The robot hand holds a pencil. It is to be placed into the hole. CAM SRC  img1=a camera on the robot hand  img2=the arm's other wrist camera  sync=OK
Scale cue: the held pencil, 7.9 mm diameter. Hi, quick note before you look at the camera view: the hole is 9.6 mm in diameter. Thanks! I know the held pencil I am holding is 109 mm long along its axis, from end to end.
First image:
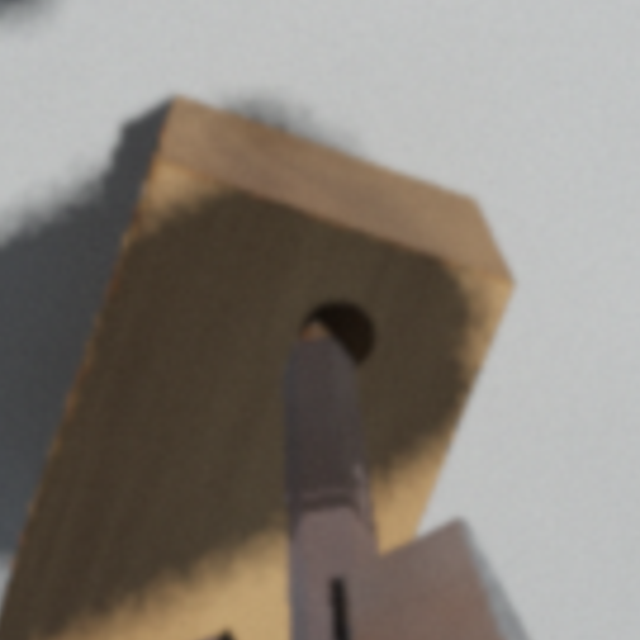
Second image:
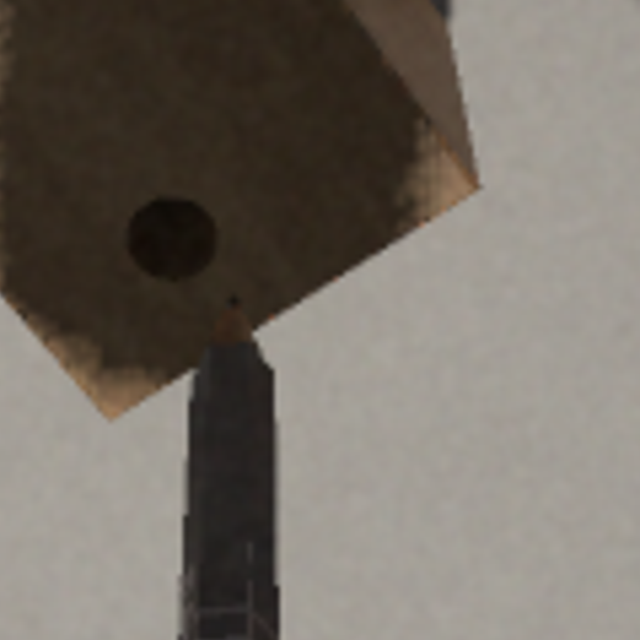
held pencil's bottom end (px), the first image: (314, 324)
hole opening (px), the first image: (338, 336)
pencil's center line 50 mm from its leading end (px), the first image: (328, 495)
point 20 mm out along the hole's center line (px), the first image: (344, 391)
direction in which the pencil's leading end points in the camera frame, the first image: [0.02, -0.19, 0.98]
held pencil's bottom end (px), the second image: (233, 298)
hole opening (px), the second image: (172, 239)
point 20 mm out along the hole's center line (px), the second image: (166, 333)
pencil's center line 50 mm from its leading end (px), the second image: (229, 592)
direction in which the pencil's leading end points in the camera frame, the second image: [0.00, -0.53, 0.85]
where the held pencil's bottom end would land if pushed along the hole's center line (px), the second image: (234, 243)
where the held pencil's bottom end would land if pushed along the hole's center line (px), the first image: (312, 294)

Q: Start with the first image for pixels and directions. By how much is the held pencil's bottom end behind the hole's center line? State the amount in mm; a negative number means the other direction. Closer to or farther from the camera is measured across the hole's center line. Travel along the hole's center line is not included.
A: -5.8

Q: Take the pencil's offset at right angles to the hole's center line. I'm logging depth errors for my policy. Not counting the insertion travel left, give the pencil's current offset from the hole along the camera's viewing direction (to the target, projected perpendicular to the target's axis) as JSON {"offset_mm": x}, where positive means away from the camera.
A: {"offset_mm": -5.8}
